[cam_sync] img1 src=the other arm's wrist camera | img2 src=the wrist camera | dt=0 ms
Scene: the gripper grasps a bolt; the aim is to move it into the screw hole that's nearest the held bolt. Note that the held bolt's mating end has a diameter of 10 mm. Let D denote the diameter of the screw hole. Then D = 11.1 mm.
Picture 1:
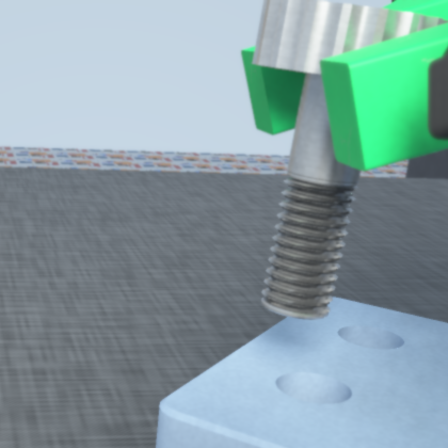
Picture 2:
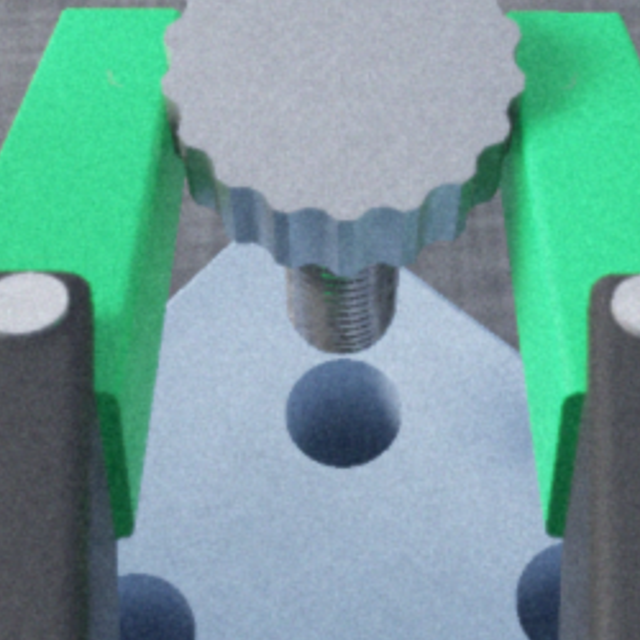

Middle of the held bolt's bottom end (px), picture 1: (294, 309)
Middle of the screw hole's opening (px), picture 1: (313, 387)
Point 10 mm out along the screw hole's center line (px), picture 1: (323, 324)
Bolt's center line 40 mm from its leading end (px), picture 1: (356, 15)
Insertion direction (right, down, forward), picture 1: [-0.06, 0.94, 0.35]
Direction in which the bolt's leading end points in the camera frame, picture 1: [-0.13, 0.94, 0.31]
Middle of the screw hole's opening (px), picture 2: (343, 412)
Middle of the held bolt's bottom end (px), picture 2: (341, 306)
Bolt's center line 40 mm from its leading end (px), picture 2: (343, 62)
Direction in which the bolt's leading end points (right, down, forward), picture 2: [-0.02, 0.51, 0.86]
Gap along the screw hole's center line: 12.3 mm
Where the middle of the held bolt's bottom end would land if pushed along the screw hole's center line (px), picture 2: (345, 366)
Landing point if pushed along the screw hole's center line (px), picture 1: (282, 387)
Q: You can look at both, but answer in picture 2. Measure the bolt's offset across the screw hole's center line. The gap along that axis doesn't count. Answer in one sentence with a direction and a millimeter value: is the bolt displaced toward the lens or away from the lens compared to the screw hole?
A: It is displaced 4.7 mm away from the lens.
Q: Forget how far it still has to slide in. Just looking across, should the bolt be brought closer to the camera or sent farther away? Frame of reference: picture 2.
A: closer
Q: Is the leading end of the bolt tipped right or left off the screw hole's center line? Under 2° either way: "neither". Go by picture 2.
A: neither
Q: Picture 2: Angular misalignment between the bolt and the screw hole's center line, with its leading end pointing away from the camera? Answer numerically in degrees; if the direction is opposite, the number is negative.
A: +5
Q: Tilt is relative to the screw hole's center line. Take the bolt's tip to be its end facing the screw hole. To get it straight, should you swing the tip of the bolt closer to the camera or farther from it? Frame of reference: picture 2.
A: closer
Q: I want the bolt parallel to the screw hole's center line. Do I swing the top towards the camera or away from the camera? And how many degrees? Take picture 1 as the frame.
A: Towards, 3°
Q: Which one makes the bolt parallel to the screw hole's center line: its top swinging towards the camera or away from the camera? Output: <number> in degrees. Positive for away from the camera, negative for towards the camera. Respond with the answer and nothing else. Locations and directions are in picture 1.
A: -3
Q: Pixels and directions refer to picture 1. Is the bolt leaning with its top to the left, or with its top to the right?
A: Top to the right
